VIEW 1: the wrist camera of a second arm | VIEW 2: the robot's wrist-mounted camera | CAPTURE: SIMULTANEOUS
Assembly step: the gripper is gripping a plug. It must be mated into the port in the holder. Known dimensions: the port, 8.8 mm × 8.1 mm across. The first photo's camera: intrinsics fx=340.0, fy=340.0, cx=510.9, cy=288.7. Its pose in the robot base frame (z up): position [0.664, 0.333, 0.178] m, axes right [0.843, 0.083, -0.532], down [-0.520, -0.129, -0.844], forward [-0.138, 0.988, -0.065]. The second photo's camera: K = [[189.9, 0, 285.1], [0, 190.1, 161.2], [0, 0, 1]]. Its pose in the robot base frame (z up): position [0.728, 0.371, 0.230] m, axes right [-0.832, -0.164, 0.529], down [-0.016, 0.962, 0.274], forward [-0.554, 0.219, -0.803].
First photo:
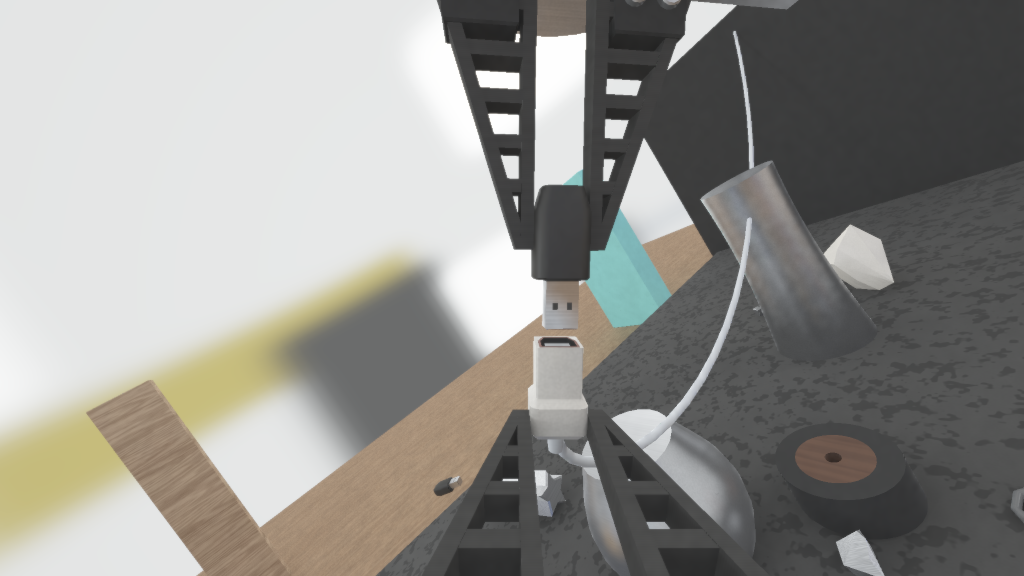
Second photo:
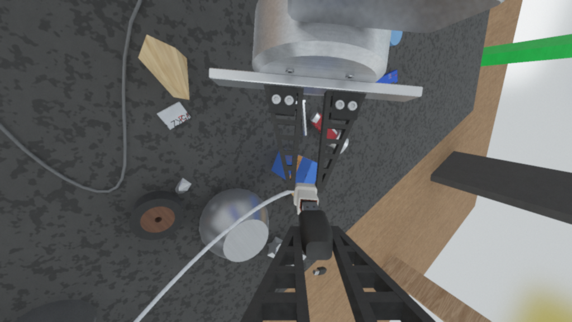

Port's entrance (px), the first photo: [557, 341]
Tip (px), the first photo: [558, 326]
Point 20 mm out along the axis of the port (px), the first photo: [558, 264]
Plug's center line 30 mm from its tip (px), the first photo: [560, 205]
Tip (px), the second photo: [309, 207]
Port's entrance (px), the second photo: [308, 206]
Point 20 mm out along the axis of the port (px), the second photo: [312, 225]
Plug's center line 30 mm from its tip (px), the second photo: [317, 243]
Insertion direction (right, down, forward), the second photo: [0.00, -0.22, 0.97]
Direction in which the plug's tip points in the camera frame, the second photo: [0.01, -0.26, 0.97]
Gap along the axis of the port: 4.4 mm
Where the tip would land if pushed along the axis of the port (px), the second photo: [308, 204]
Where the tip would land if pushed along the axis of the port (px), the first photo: [558, 343]
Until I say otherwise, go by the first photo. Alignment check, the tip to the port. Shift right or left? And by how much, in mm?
Left, 0.2 mm
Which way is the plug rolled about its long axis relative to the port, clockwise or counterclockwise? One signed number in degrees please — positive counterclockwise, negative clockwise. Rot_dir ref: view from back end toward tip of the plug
5.6
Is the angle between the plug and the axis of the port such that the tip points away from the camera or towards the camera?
Towards
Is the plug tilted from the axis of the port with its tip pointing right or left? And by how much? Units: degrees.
Left, 0.1 degrees
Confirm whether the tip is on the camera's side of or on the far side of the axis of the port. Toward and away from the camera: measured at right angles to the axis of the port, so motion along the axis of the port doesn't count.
Camera's side
